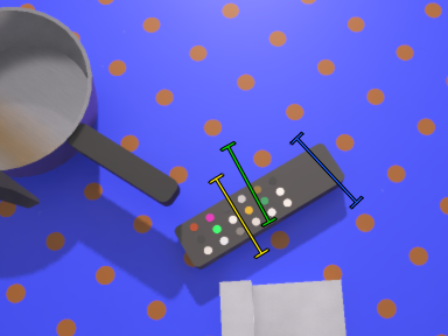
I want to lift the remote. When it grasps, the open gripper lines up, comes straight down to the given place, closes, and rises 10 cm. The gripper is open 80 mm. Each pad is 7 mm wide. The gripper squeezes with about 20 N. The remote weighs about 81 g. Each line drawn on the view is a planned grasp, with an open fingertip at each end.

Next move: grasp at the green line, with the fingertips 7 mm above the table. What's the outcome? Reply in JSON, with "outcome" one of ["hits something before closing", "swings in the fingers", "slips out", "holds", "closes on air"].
{"outcome": "hits something before closing"}
